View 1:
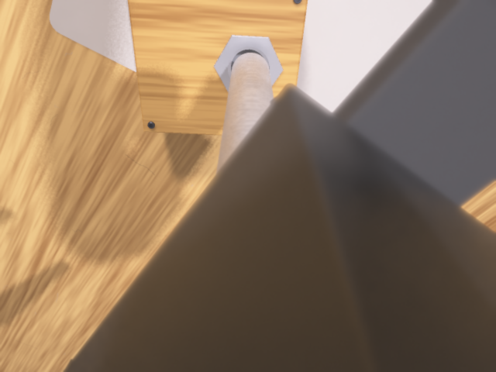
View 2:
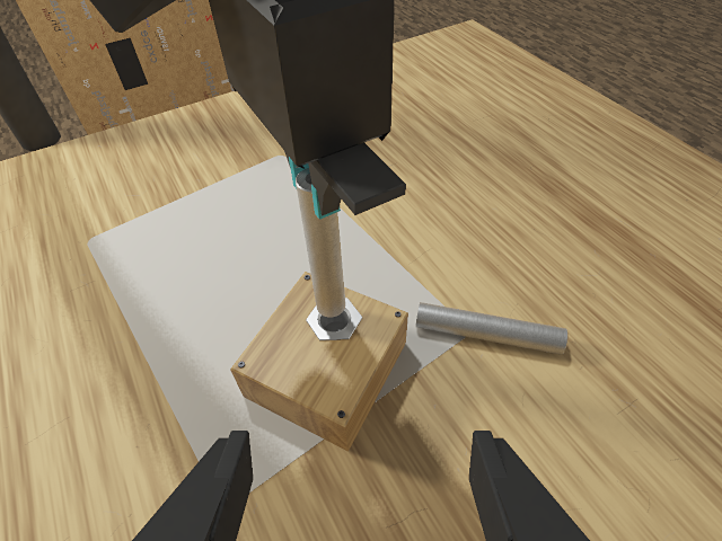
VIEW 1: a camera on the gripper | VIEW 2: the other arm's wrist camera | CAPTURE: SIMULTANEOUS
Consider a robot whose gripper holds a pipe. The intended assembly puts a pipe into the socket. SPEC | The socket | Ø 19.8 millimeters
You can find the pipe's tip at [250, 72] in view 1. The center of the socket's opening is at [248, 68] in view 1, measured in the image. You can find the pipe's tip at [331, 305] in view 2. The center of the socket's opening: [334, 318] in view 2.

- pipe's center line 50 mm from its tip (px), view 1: [250, 108]
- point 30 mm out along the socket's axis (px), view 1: [248, 86]
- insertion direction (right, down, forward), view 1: [0.00, -0.55, 0.84]
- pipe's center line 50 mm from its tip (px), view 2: [324, 255]
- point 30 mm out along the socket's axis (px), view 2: [331, 291]
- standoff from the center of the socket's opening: 13.0 mm
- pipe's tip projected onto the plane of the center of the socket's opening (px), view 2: [332, 316]
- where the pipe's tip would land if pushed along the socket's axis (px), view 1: [250, 65]

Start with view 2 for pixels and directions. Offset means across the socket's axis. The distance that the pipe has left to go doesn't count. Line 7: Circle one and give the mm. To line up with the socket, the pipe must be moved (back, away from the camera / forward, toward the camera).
Forward, toward the camera, 1.9 mm

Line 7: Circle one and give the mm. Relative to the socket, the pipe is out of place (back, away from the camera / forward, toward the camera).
Back, away from the camera, 1.9 mm

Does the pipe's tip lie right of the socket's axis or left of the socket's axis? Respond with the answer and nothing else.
left

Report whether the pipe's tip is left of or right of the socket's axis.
left
